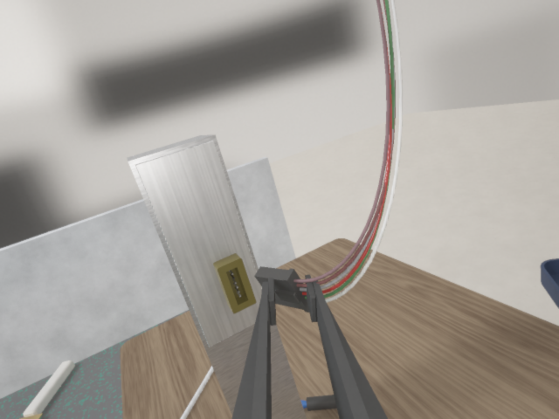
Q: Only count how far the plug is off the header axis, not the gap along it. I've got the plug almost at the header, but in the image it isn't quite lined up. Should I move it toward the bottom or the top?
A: bottom
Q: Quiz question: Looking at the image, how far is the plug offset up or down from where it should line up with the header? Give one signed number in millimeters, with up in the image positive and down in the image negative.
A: +9.5 mm
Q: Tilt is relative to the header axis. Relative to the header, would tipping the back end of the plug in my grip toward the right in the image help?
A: No
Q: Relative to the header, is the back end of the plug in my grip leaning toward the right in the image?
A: Yes
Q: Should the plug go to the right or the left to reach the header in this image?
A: The left
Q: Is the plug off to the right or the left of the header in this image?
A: The right
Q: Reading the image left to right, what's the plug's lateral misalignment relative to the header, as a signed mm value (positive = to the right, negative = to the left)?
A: +5.2 mm
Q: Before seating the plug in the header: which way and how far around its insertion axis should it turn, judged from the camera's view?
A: clockwise 19°
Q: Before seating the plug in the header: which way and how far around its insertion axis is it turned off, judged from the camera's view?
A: counterclockwise 19°
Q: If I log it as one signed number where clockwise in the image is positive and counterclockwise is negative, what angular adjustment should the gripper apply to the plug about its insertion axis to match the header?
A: 19°
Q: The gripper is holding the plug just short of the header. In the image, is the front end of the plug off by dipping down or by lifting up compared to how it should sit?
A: down
